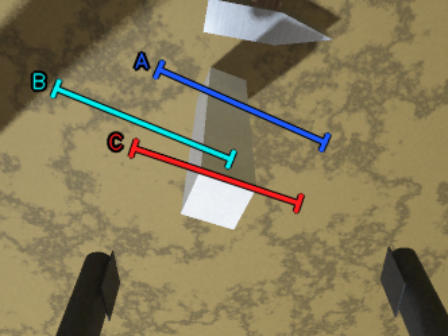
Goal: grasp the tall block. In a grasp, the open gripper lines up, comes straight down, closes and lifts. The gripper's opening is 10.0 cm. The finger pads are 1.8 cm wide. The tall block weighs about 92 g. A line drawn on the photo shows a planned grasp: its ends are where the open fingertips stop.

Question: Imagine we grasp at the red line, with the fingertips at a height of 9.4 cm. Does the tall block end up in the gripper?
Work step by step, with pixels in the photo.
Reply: Open fingertips: (133, 148) and (298, 203)
Way in: clear.
The fingers overlap it by 3.3 cm from their tips.
Width at the pads: 2.8 cm
Once gripped, the pads press on it head-on.
Weight: about 92 g
Center of mass: (219, 133), 1.0 cm horizontally from the middle of where it's gripped
The pads can hold that.
Answer: Yes
